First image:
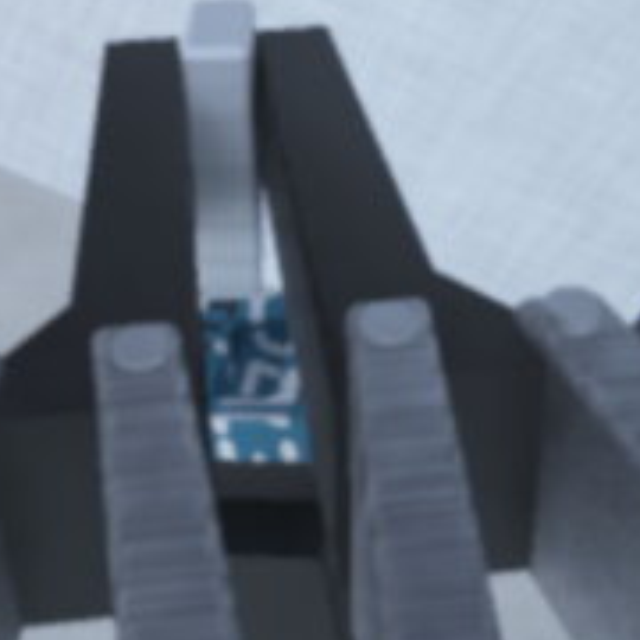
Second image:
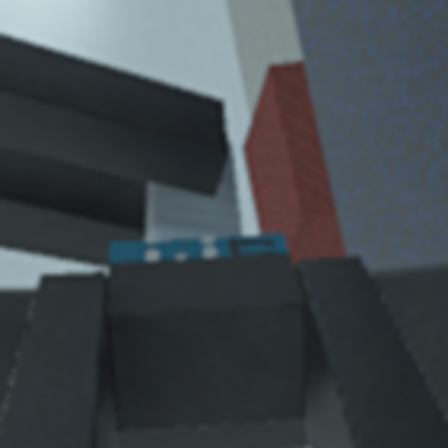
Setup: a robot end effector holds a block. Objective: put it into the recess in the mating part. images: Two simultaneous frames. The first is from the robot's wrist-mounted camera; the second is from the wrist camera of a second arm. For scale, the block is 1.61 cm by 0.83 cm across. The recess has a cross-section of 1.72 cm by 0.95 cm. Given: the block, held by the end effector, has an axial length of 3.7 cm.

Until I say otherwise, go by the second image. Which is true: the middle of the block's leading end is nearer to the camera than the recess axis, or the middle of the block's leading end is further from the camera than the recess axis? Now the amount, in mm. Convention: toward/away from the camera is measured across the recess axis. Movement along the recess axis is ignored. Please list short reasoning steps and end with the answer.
The second image: leading end at (195, 252), recess at (199, 292)
The first image: leading end at (233, 266), recess at (252, 350)
Let g be the gap along the axis, d the offset away from the second image's camera, and s the offset to the right in the second image
s ≈ 0.0 mm
In the second image it looks 7.0 mm out along the axis: 0.45 g - 0.89 d = 7.0
In the first image it looks 11.4 mm out along the axis: 0.77 g + 0.27 d + 0.57 s = 11.4
Solving: g = 14.9 mm, d = -0.3 mm
Answer: Nearer, 0.3 mm

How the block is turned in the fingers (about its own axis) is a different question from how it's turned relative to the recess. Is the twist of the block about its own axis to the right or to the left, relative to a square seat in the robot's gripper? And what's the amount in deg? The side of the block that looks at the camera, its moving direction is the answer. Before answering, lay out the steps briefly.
Across its leading end, its midline runs from (154, 247) to (235, 256)
Square in the fingers, that would run from (155, 243) to (234, 261)
So it's rolled about 8° to the left
Answer: Left, 8°

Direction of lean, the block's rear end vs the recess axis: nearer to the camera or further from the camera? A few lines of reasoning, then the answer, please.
Leading end at (195, 252)
20 mm back along its center line: (192, 194)
If it were straight, that would be at (189, 208)
The difference has a component of 13.7 px nearer to the camera
At about 4.96 px/mm, that's 13.7 / 4.96 = 2.8 mm
Its rear end leans asin(2.8 / 20) = 8° that way, so its leading end points further from the camera
Answer: Nearer

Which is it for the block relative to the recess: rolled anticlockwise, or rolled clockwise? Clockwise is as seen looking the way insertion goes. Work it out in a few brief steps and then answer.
Across its leading end, its midline runs from (154, 247) to (235, 256)
Matched to the recess, that would run from (153, 254) to (236, 250)
So it's rolled about 10° anticlockwise
Answer: Anticlockwise
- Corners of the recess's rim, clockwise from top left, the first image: (234, 311), (295, 311), (271, 393), (205, 393)
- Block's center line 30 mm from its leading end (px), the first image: (222, 73)
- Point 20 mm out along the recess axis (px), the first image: (224, 236)
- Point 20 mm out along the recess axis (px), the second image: (193, 241)
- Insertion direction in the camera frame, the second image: [0.09, 0.44, -0.90]
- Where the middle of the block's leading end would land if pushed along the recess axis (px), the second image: (199, 291)
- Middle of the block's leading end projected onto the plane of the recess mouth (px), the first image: (253, 350)
